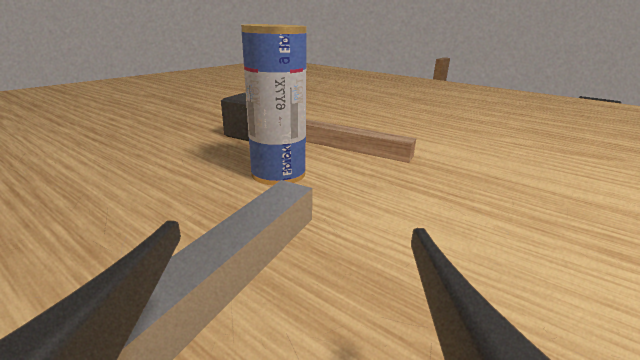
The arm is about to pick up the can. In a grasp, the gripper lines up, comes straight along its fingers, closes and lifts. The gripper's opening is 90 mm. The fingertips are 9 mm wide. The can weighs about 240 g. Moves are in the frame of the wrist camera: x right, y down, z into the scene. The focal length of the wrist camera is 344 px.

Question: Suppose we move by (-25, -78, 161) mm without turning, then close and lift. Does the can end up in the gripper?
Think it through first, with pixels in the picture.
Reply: Open fingertips: (227, 111) and (332, 114)
Their height above the table: 66 mm
Way in: clear.
The fingers overlap it by 7 mm from their tips.
They meet a corner or a slope.
That's too steep for friction to hold.
Answer: No.

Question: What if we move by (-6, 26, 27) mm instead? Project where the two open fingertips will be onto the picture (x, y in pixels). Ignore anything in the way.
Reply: (190, 276) and (382, 281)

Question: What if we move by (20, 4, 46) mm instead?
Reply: (254, 225) and (427, 230)

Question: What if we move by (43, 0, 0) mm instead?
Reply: (291, 229) and (523, 236)
